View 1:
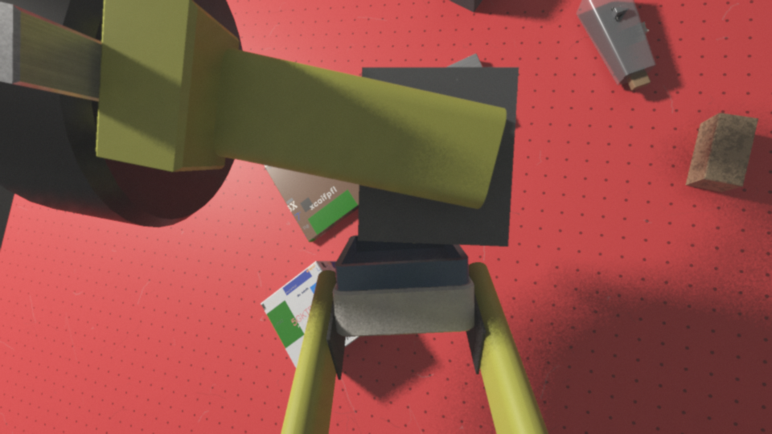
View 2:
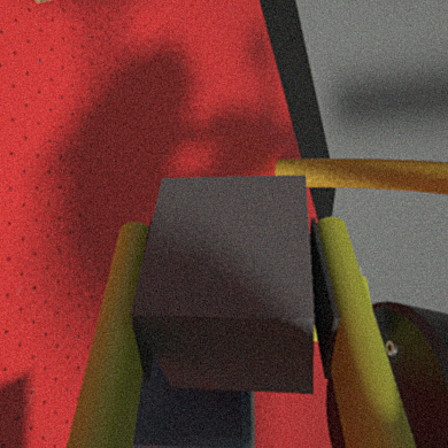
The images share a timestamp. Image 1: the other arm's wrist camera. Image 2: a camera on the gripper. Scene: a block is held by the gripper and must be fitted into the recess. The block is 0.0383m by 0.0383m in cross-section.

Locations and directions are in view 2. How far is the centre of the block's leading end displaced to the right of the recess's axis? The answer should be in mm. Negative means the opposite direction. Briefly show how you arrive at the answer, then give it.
Leading end at [244, 321], recess at [177, 360]
Gap along the axis ≈ 8.5 mm
Pushed straight in, it lands at [244, 331]
Its miss has a component of 70.6 px right
Scale that way ≈ 3.26 px/mm
Offset = 70.6 / 3.26 = 21.7 mm
Answer: +21.7

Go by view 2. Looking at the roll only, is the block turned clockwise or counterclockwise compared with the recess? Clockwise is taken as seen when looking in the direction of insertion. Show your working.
Across its leading end, its midline runs from [182, 319] to [309, 323]
Matched to the recess, that would run from [182, 322] to [309, 320]
So it's rolled about 3° clockwise
Answer: clockwise

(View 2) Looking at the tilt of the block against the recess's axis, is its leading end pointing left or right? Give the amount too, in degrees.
5° right

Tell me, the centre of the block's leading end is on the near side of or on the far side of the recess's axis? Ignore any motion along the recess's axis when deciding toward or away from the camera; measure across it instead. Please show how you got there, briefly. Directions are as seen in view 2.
View 2: leading end at [244, 321], recess at [177, 360]
View 1: leading end at [428, 234], recess at [400, 245]
Let g be the gap along the axis, d the offset away from view 2's camera, and s the offset to the right in view 2
s ≈ 21.6 mm
In view 2 it looks 1.9 mm out along the axis: 0.29 g + 0.93 d - 0.23 s = 1.9
In view 1 it looks 2.9 mm out along the axis: 0.97 g + 0.05 d - 0.26 s = 2.9
Solving: g = 8.5 mm, d = 4.7 mm
Answer: far side

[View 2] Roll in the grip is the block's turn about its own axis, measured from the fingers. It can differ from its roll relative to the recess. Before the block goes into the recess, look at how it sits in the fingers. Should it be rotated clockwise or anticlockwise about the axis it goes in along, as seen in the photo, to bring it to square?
It should be rotated anticlockwise.

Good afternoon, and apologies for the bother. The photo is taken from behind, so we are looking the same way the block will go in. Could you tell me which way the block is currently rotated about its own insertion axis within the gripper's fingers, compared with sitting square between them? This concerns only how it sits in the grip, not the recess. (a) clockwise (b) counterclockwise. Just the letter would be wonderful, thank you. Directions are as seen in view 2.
a

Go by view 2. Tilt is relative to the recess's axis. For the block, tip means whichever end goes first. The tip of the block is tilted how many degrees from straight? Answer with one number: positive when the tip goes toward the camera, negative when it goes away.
+6°

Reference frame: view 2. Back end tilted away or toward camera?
away

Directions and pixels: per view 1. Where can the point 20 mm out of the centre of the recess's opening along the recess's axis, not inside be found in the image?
[397, 193]

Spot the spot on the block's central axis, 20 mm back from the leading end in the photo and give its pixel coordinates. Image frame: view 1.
[430, 170]

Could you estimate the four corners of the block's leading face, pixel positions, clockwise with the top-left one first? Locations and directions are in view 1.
[357, 240], [374, 225], [477, 229], [508, 246]

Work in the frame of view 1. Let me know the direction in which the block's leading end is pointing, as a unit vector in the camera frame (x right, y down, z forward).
[-0.03, 1.00, 0.08]

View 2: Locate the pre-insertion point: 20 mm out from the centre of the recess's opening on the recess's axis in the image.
[169, 338]

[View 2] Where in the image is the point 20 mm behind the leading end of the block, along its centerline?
[237, 288]

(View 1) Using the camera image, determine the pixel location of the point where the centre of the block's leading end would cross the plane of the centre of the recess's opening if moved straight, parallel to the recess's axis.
[429, 260]

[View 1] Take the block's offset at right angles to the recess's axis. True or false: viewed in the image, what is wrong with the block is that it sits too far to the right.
True
